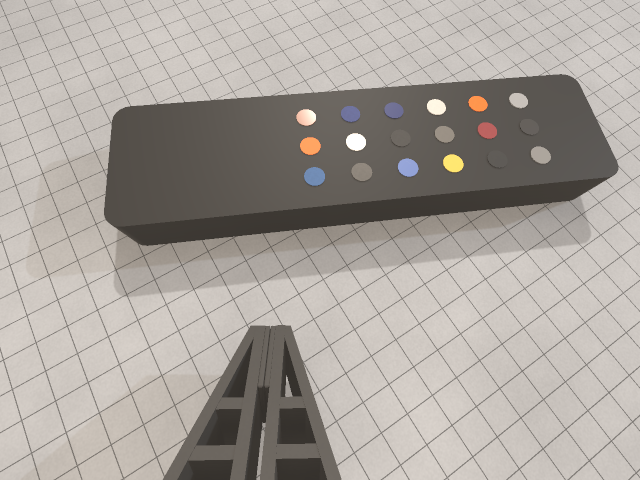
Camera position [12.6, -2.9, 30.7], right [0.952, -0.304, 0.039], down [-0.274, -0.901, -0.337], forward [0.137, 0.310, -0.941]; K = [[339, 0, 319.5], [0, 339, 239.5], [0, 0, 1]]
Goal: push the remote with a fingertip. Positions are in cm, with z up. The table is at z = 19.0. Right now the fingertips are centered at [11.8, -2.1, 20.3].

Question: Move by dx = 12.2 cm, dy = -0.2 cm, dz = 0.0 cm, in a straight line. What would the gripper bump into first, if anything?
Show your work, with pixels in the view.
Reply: Path of the gripper's tip: [272, 344] to [620, 237]
Height above the table: 1.3 cm to 1.3 cm
Nothing is in the way.
Answer: Nothing

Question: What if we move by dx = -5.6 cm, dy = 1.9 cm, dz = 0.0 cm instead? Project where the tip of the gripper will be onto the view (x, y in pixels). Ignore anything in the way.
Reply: [65, 340]

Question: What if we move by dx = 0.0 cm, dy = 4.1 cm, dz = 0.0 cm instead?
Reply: [240, 221]

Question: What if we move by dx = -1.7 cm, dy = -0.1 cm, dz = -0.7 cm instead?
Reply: [221, 364]
